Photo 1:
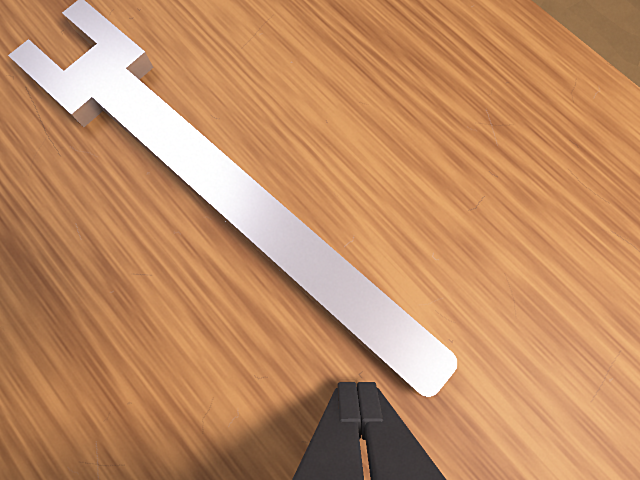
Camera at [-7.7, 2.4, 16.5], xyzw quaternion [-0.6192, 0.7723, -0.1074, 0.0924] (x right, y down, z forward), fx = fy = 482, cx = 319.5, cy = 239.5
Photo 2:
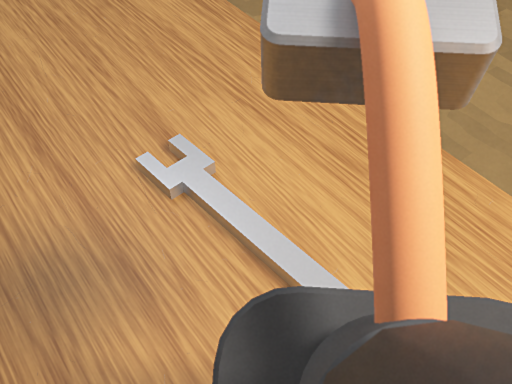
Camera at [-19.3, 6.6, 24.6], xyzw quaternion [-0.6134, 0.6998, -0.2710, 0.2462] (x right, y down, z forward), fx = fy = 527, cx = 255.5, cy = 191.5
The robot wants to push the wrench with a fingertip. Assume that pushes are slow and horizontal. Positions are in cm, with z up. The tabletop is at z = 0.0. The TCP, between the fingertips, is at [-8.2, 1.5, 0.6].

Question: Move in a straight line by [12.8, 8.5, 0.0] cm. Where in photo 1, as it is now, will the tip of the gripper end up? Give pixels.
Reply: [58, 96]

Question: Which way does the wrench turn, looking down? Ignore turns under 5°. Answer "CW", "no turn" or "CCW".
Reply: no turn
